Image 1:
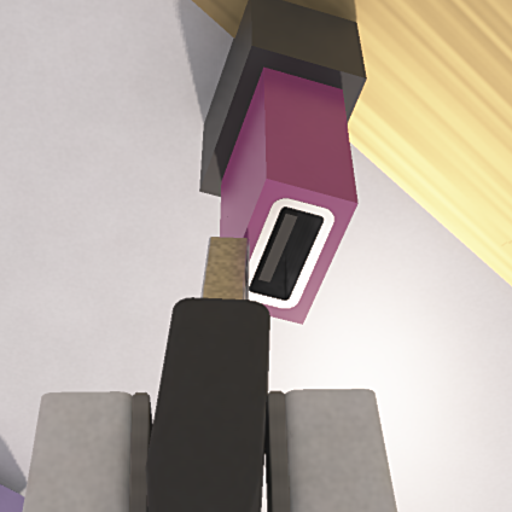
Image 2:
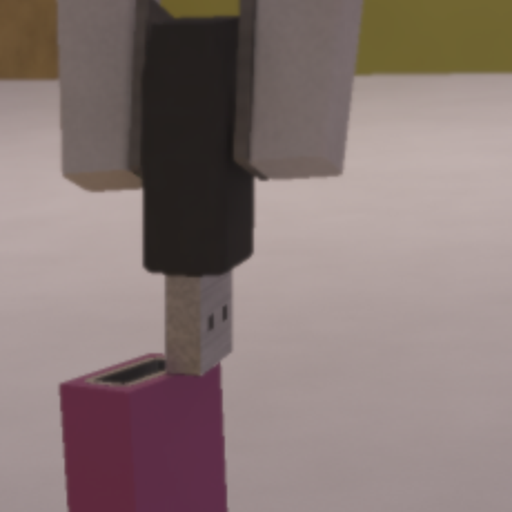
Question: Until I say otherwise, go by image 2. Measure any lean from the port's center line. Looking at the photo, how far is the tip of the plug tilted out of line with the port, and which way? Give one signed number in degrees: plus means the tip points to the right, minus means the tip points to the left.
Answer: -3°
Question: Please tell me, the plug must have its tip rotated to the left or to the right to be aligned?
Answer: To the right.
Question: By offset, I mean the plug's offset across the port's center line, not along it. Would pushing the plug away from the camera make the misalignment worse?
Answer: Yes
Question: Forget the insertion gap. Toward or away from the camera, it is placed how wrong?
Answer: Too far away from the camera
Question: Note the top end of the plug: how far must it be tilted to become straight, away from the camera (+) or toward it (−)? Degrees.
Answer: 2°
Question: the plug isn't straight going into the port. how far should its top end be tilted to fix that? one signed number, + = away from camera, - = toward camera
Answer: +2°
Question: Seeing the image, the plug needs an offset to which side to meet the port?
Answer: The left
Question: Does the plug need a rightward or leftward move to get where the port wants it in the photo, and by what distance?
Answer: Leftward, 7 mm
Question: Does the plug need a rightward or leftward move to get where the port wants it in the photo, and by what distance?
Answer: Leftward, 7 mm
